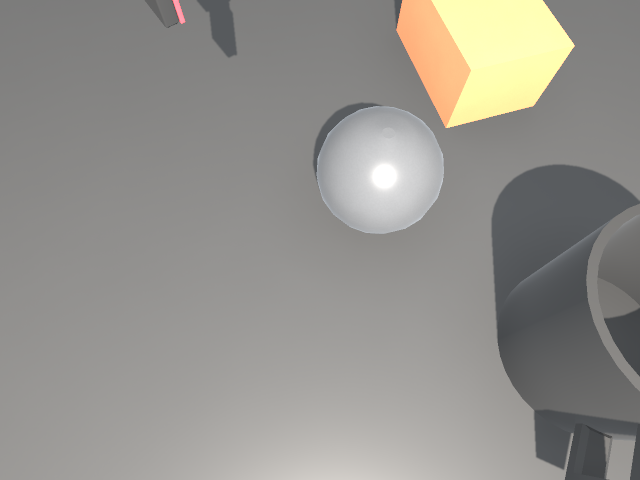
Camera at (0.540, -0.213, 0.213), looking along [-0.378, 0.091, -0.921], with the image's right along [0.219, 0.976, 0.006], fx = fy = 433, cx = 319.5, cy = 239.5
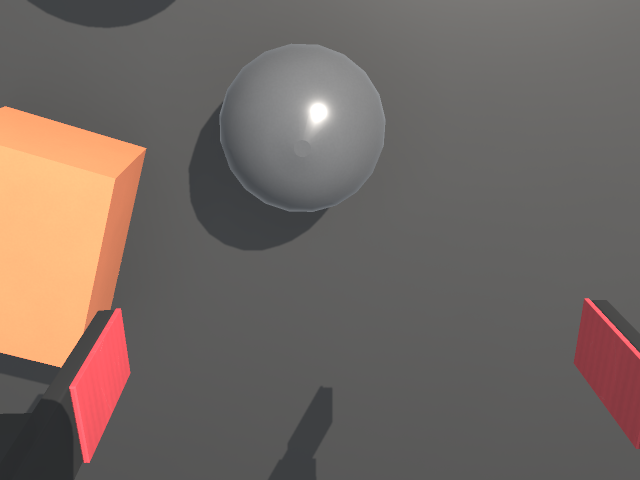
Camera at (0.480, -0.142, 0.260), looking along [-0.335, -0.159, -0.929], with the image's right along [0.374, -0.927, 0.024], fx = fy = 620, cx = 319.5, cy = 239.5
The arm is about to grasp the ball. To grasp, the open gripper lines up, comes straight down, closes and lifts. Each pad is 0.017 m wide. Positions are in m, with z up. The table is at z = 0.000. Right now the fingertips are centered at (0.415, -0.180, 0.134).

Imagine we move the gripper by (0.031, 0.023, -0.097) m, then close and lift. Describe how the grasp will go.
It's held firmly, and lifts cleanly.
